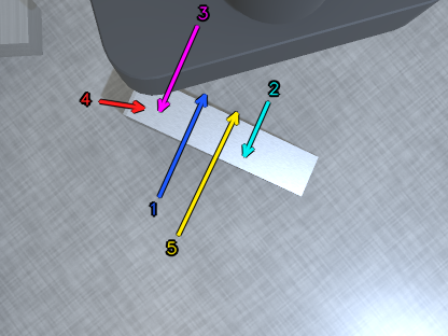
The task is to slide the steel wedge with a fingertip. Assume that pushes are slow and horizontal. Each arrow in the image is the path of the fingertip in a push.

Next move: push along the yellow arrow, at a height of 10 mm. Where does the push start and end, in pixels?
From (178, 234) to (236, 113)

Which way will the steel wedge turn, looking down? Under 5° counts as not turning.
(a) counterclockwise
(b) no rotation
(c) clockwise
a
